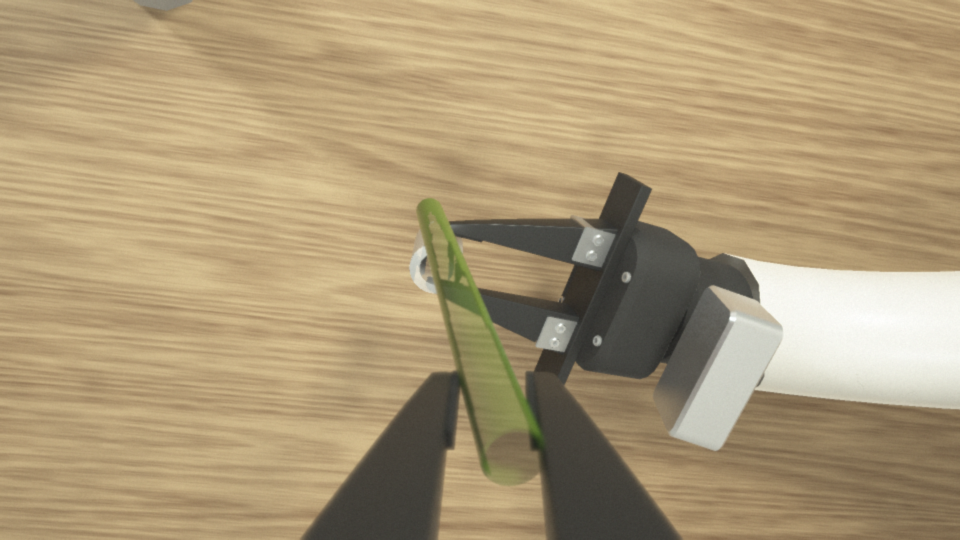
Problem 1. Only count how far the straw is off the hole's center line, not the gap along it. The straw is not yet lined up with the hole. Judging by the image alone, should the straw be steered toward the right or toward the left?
Toward the right
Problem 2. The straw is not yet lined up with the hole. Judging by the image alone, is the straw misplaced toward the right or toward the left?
Toward the left
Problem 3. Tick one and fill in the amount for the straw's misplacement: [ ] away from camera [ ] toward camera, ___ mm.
Toward camera, 32 mm
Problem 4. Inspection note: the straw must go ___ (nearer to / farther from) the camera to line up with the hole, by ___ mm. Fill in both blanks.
Farther from, 32 mm
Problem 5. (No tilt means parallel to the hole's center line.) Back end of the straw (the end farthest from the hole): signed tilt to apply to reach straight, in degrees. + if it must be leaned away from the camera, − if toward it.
2°
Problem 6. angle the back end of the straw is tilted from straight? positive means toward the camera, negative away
+2°
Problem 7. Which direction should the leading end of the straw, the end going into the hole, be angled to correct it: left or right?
right
